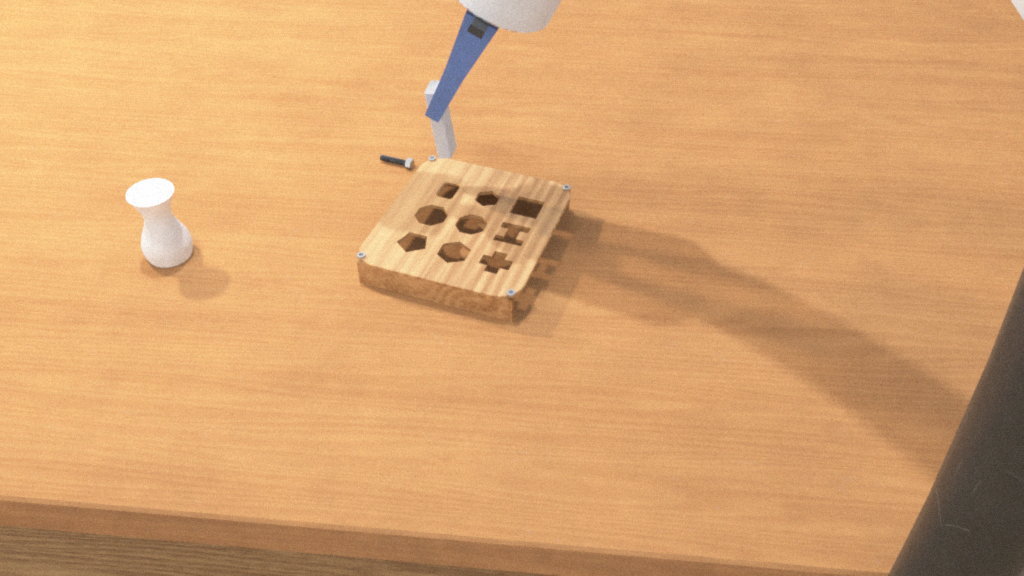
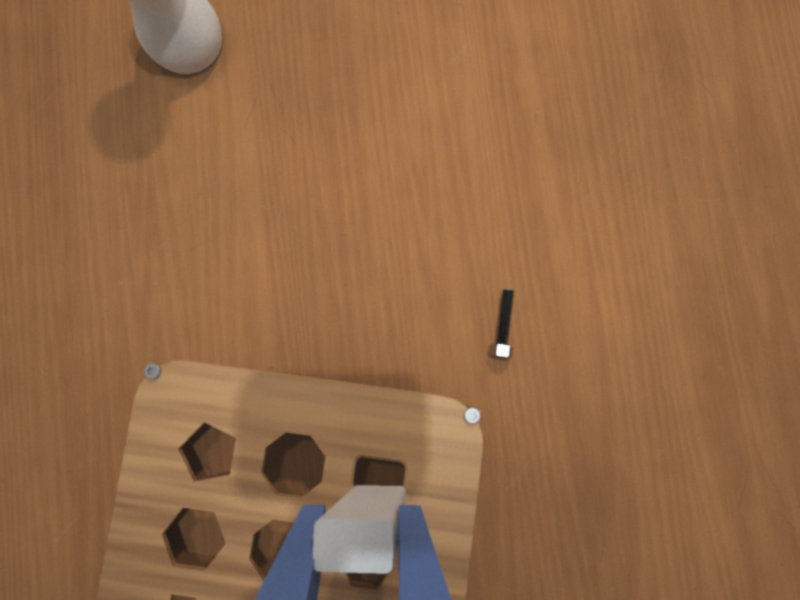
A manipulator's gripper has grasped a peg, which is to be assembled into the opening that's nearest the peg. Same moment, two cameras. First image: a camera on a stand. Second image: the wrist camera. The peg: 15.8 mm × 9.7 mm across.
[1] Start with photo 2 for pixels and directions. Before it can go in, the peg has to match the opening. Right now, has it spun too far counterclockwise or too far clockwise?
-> counterclockwise

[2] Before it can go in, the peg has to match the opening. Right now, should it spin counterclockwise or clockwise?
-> clockwise

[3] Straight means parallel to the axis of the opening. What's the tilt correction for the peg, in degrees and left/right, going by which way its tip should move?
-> 3° left

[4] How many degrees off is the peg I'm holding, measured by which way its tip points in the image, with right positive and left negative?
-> 3°

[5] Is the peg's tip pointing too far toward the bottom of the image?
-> Yes

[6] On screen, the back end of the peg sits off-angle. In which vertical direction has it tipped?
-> Up

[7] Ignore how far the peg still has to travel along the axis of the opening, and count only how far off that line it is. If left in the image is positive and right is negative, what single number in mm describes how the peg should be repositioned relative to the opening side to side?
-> +1.5 mm
